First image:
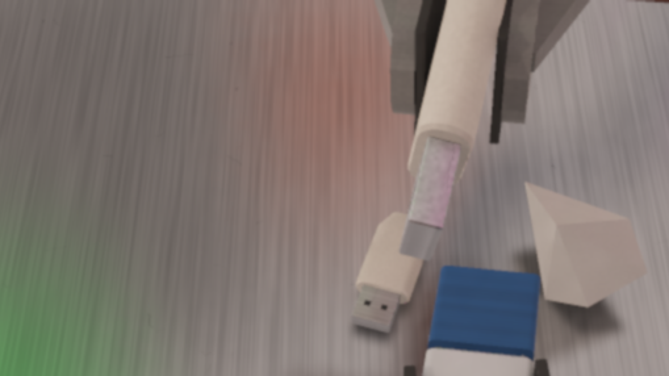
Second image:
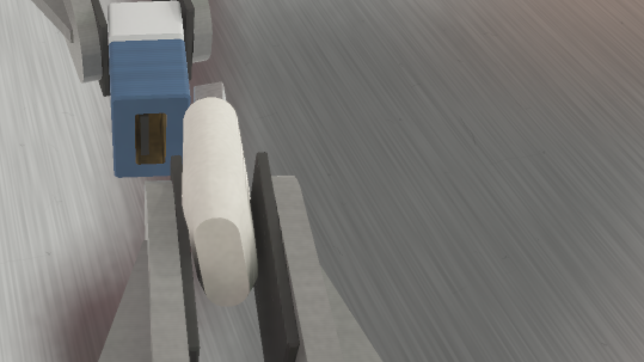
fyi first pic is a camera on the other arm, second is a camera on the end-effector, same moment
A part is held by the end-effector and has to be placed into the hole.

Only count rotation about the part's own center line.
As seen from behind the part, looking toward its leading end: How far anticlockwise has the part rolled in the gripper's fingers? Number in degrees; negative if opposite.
10.0

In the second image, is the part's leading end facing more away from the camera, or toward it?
Away

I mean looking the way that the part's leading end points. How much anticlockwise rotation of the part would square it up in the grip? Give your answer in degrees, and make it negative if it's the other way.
-10.0

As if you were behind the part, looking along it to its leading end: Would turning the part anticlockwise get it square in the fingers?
No
